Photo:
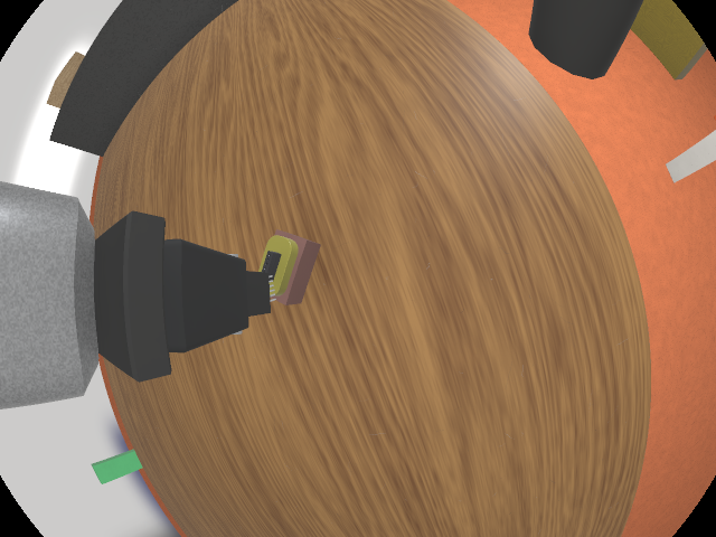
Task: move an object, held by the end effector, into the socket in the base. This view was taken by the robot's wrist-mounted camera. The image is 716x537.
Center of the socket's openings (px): (266, 265)
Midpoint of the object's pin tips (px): (273, 287)
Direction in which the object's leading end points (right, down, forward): [0.36, -0.12, 0.92]
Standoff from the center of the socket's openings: 1.3 mm

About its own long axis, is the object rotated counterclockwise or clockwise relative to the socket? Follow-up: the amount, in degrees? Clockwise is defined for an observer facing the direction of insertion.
Counterclockwise, 24.5 degrees

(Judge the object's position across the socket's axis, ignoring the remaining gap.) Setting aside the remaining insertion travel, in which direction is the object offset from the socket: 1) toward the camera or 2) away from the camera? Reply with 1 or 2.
1

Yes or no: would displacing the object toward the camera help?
No
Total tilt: 10.3 degrees
